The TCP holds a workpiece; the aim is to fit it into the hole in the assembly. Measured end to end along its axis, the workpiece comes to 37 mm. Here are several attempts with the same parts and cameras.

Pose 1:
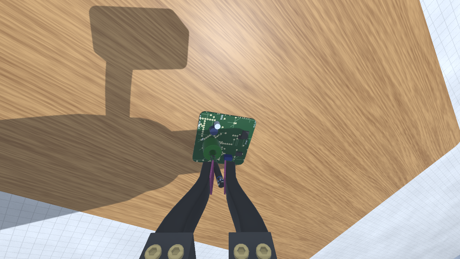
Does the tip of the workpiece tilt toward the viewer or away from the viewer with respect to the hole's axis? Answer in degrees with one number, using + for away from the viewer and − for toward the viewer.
3

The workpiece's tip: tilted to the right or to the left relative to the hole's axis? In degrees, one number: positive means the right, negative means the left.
-4

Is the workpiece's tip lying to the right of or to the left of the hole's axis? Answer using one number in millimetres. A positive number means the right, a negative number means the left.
-0.9

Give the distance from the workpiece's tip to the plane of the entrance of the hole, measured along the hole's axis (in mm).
1.1

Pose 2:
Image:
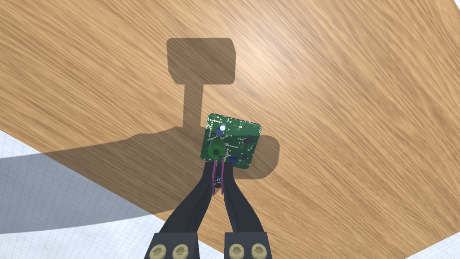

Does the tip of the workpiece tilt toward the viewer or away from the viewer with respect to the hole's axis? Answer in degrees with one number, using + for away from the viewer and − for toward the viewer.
0

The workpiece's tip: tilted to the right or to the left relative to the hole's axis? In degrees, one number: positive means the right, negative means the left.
-2

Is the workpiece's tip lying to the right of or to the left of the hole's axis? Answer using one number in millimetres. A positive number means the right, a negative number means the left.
4.1

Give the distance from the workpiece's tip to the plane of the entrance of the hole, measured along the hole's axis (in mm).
9.9

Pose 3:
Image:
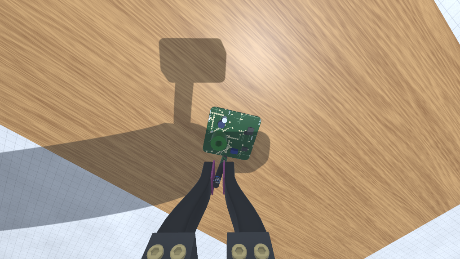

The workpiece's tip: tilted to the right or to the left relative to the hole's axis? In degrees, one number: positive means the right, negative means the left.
9

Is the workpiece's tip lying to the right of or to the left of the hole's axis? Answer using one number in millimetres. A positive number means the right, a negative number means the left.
6.8

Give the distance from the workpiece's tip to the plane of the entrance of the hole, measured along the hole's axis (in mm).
20.3

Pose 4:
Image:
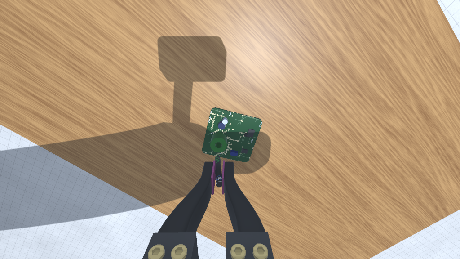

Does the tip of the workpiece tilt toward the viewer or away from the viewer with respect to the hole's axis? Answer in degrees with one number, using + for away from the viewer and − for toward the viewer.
3

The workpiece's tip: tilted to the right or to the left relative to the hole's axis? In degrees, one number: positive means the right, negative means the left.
-5

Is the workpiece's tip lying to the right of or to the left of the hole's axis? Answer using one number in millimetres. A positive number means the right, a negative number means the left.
0.2

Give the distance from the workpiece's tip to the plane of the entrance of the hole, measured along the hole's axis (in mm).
17.0

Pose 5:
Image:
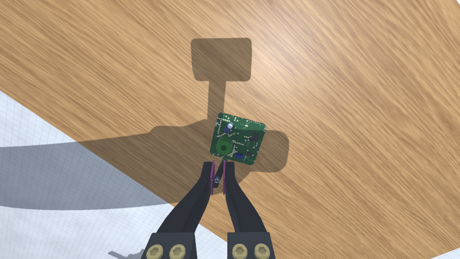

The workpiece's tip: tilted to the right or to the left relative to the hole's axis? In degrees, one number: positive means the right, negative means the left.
4

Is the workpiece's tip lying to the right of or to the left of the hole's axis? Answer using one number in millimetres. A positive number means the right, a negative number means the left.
4.5

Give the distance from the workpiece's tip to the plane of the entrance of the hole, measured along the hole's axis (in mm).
25.4

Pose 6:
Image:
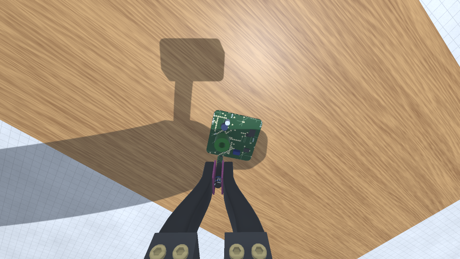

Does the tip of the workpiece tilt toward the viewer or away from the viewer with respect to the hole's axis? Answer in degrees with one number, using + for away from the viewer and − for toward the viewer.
0

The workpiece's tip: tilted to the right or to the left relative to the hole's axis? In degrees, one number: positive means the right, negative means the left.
0

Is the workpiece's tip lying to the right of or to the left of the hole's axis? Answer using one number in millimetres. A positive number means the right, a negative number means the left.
-0.6

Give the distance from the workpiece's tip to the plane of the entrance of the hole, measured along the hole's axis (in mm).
26.7

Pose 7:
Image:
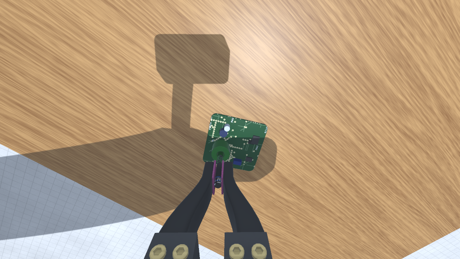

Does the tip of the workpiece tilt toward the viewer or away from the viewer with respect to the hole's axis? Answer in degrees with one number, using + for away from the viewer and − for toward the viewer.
0

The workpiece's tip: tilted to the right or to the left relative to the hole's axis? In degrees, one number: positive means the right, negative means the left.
0

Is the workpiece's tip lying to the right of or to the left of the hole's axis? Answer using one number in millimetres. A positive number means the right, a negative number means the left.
0.0

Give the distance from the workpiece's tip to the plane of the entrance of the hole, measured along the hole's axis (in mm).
1.9
